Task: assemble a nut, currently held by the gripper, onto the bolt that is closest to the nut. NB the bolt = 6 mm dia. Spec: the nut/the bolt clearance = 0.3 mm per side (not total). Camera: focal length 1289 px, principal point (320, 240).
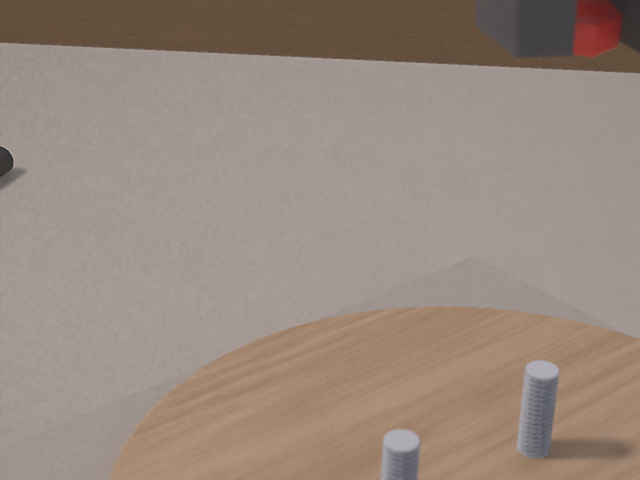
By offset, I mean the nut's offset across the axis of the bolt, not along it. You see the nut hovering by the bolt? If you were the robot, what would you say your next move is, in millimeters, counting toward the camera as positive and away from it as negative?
-4 mm

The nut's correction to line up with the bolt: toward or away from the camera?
Away

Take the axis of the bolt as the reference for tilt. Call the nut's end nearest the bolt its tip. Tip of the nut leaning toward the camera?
No

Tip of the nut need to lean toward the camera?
Yes

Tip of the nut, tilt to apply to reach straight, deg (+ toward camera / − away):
7°
